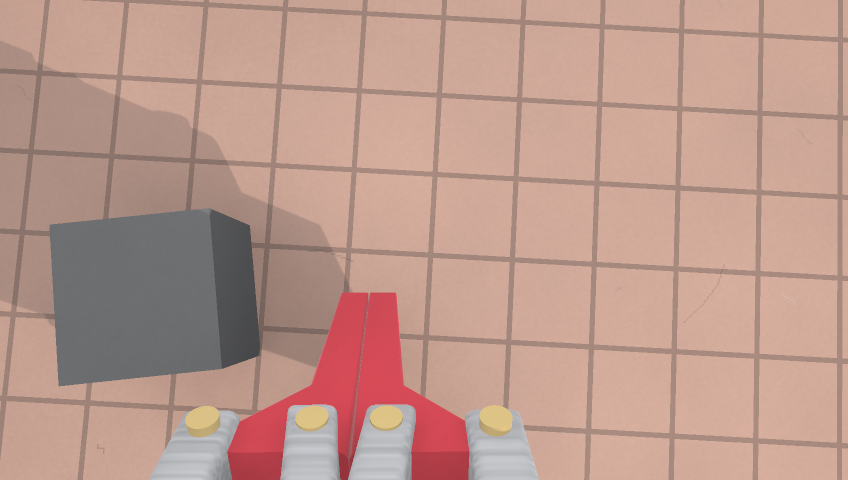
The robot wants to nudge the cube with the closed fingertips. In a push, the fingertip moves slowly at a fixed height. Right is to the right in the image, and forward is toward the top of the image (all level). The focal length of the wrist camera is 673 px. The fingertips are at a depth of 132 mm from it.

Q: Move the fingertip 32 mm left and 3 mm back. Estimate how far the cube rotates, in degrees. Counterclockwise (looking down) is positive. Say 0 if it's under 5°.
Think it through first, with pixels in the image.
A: The push goes from (370, 338) to (206, 355).
In the image, it goes mostly left.
The center of mass is at (165, 296). Projected to the push's height, it's at (178, 296).
The push's line passes below the center of mass.
Pushing left, below the center of mass, turns it clockwise.
Answer: -37
